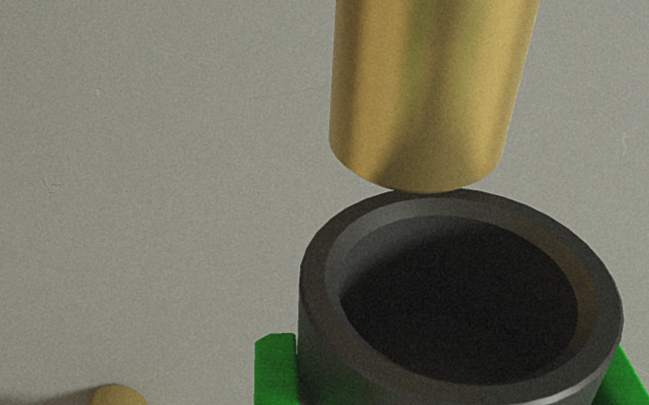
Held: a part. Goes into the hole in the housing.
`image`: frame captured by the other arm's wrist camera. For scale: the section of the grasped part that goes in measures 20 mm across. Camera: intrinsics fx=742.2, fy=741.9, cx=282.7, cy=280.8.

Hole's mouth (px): (457, 279)
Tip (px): (413, 147)
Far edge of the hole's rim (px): (467, 207)
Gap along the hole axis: 2.7 mm
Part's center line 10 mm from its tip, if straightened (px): (424, 69)
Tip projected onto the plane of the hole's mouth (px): (410, 166)

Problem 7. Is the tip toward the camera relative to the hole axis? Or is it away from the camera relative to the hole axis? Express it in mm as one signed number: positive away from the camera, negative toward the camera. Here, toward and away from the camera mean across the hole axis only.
+18.3

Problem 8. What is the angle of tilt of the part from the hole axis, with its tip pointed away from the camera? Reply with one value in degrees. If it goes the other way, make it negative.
0

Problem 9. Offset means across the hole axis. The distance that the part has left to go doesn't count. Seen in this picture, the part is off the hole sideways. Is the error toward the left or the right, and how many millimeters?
Toward the left, 7.2 mm

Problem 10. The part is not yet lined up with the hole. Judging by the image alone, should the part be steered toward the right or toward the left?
Toward the right
